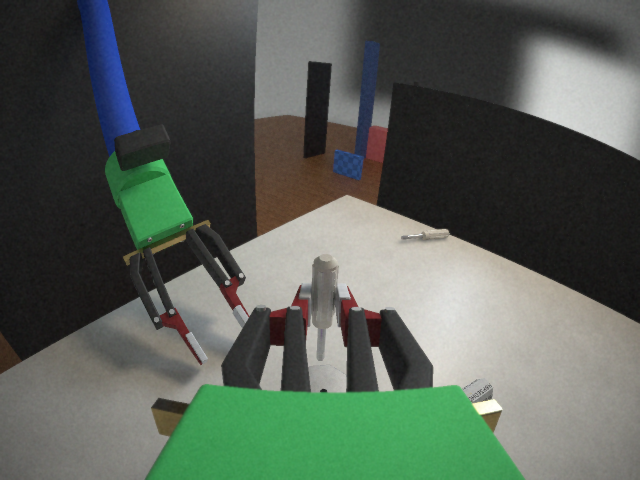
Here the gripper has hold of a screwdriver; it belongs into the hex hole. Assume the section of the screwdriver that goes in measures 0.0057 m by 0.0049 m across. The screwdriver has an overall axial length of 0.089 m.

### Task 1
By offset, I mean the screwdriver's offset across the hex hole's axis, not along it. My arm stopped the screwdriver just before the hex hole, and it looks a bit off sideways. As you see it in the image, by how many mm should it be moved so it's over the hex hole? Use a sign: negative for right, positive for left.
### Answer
-5.9 mm
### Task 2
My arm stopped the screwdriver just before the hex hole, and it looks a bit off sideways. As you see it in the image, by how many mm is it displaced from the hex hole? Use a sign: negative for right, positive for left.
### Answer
+5.9 mm
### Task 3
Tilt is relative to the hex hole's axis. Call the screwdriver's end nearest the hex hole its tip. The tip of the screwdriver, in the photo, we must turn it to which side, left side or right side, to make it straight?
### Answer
left
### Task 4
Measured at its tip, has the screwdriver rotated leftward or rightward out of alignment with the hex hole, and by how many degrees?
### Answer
Rightward, 2°
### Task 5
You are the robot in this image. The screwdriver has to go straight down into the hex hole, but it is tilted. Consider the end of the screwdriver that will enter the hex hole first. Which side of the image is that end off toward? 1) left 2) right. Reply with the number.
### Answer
2
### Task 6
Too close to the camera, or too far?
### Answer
Too far.
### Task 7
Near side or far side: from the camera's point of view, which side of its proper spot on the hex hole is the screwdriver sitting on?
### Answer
Far side
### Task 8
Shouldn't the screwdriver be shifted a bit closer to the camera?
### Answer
Yes
